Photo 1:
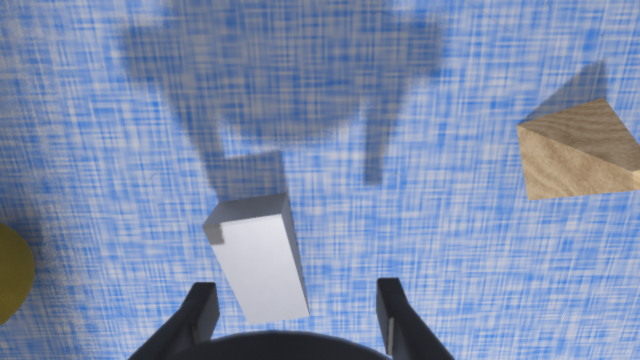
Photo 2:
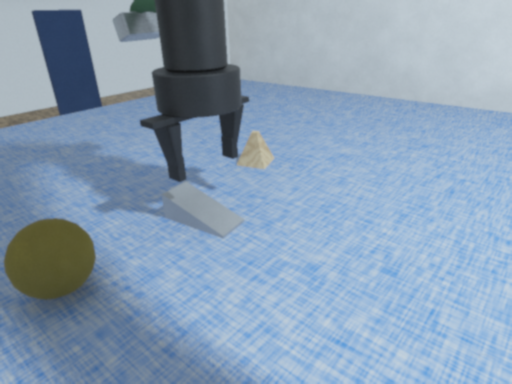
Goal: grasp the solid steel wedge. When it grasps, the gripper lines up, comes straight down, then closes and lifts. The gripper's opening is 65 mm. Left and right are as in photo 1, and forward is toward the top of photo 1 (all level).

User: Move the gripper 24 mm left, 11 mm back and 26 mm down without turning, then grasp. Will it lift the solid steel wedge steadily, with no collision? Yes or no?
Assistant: No

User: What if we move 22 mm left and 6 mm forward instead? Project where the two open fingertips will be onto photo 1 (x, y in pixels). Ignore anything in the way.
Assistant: (163, 287) and (323, 283)

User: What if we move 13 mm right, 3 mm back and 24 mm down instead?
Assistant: (260, 272) and (395, 269)
